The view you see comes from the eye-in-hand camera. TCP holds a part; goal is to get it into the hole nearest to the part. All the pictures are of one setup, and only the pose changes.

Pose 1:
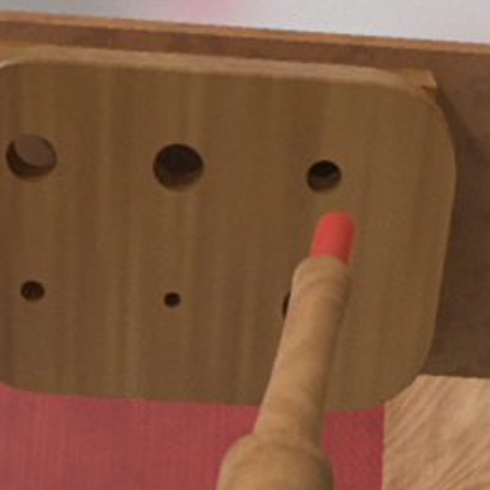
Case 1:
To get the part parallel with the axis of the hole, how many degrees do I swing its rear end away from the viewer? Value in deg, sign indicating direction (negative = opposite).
1.4
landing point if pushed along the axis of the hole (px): x=325, y=146

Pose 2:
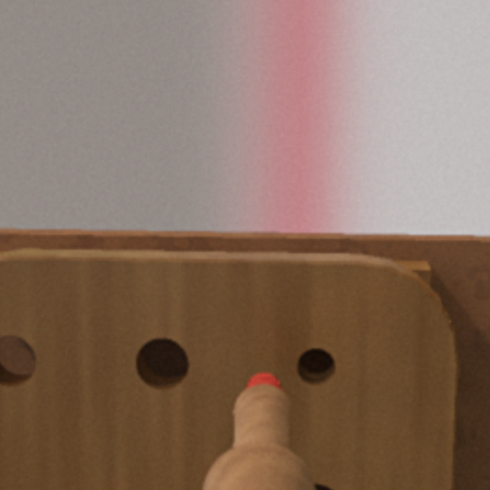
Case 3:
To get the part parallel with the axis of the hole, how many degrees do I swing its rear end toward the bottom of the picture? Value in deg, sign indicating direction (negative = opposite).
4.8
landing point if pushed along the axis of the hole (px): x=268, y=369

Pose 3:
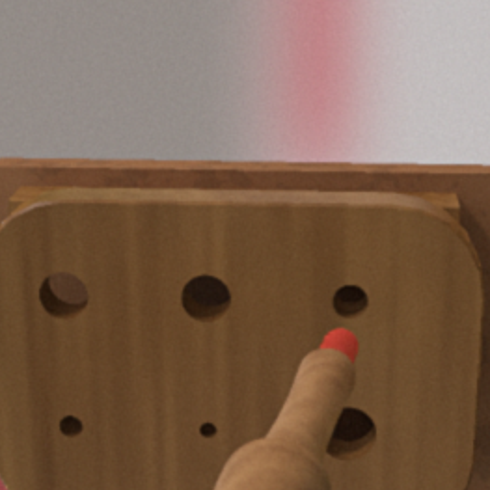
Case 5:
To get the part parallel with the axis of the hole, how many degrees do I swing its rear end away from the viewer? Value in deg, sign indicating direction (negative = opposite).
7.9
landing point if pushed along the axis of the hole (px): x=343, y=281

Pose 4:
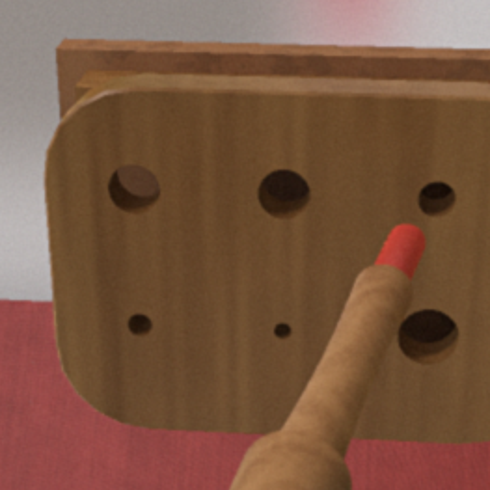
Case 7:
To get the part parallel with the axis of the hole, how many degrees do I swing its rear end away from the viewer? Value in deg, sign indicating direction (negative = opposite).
1.3
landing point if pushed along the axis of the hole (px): x=407, y=178
